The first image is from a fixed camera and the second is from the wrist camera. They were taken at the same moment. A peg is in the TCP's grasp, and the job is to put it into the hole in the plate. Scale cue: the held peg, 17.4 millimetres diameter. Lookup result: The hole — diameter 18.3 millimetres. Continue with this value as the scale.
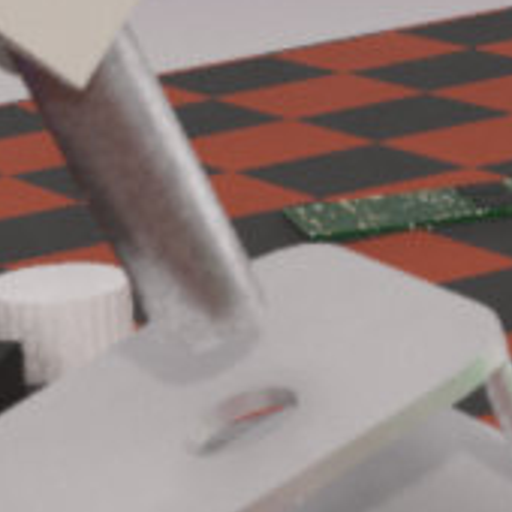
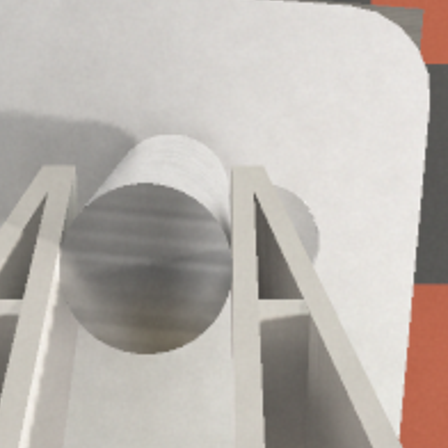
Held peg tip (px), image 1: x=215, y=322
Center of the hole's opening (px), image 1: x=240, y=421
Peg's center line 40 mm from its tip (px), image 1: x=99, y=99
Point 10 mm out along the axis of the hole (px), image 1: x=214, y=365
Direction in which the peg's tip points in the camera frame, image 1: [0.49, 0.77, 0.40]
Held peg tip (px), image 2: x=170, y=192
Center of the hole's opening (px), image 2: x=261, y=241
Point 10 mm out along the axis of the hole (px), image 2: x=264, y=248
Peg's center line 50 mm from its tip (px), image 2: x=155, y=239
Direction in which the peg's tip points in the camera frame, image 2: [0.00, -0.15, 0.99]
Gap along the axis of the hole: 0.0094 m
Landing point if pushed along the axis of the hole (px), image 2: x=171, y=188
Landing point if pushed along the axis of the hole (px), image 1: x=238, y=373
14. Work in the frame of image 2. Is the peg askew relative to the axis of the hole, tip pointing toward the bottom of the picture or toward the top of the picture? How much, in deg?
Up, 2.2 degrees
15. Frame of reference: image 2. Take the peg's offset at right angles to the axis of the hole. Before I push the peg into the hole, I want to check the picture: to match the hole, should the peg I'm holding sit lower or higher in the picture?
lower
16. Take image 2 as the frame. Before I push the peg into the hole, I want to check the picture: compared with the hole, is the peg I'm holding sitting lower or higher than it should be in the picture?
higher
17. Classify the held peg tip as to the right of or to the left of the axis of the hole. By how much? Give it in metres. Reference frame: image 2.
Left, 0.0140 m
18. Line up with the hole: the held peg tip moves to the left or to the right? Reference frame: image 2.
Right
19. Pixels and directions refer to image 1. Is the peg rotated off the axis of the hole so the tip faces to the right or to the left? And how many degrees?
Right, 2.5 degrees
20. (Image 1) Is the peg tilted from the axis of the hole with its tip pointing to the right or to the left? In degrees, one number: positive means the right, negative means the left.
+2.5
